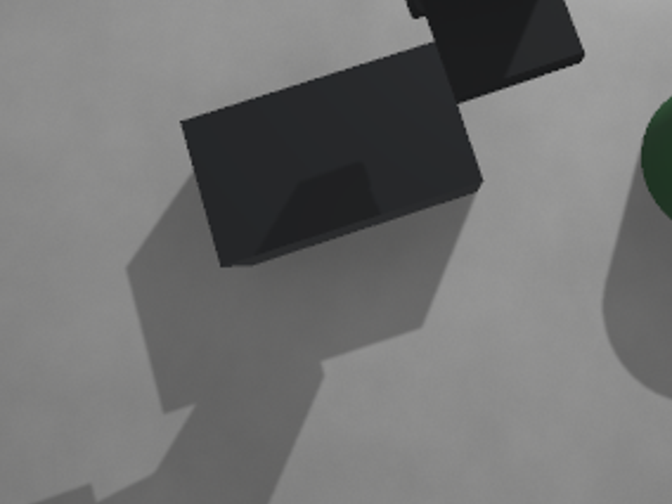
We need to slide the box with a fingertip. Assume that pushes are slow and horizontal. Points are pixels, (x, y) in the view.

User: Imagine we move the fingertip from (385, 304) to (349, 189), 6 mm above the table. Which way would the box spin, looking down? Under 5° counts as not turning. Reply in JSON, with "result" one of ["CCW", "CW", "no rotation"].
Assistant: {"result": "no rotation"}

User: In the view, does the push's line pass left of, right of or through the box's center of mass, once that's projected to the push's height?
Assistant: Through it

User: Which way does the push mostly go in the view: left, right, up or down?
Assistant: up
